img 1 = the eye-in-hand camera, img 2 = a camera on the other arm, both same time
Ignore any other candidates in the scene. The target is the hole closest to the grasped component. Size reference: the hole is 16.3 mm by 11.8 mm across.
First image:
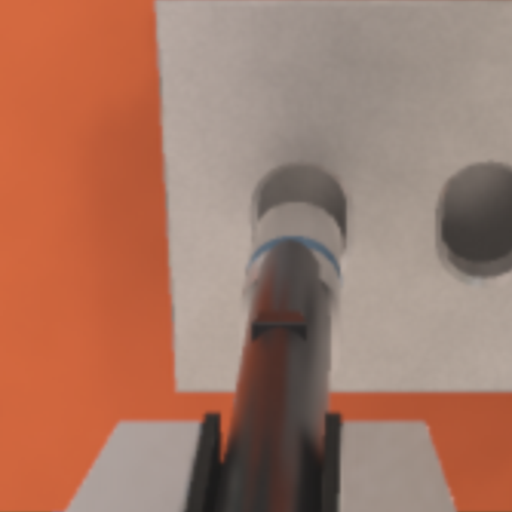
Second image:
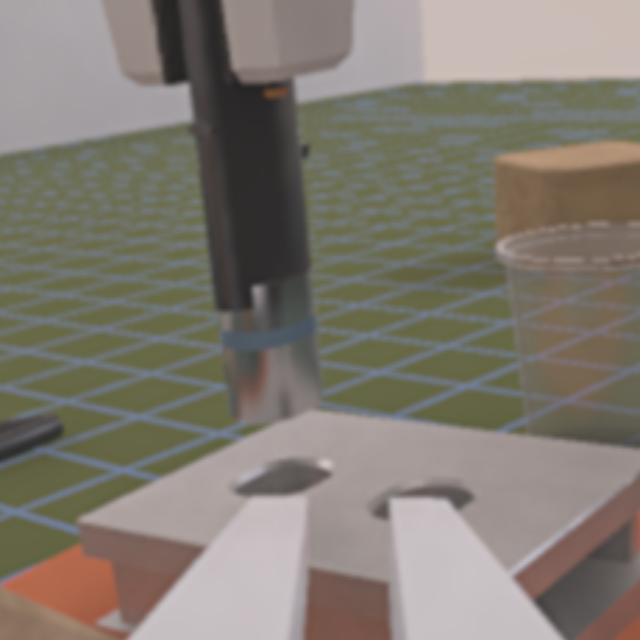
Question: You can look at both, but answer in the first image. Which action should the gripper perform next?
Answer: It's lined up and straight, so guide it straight in.
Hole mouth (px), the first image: (302, 225)
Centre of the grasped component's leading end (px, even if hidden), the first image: (297, 257)
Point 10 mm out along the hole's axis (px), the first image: (299, 258)
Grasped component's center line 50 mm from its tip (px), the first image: (272, 507)
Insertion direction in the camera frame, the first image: [0.00, -0.33, 0.95]
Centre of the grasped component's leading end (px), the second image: (277, 409)
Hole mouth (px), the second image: (283, 477)
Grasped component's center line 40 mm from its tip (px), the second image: (247, 125)
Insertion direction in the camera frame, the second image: [0.08, 0.92, 0.39]
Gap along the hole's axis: 10.5 mm
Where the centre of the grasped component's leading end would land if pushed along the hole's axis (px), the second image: (284, 476)
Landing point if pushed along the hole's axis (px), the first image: (301, 223)
